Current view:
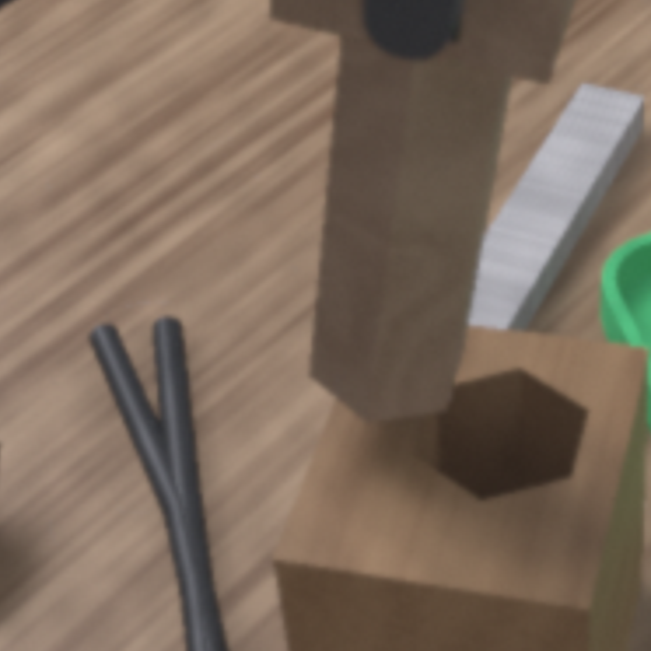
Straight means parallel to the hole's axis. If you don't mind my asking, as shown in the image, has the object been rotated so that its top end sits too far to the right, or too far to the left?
Its top end sits 9° too far to the right.

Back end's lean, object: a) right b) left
a

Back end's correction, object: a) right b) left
b

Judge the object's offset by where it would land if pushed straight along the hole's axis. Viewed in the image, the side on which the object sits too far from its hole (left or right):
Left

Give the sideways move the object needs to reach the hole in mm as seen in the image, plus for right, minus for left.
+15.4 mm

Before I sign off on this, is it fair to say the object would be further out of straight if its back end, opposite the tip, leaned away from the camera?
No

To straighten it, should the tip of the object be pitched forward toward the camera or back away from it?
The tip should be pitched forward toward the camera.

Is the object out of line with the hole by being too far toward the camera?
No

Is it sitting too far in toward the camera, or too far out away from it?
Too far out away from it

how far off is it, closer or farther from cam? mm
farther, 5.2 mm
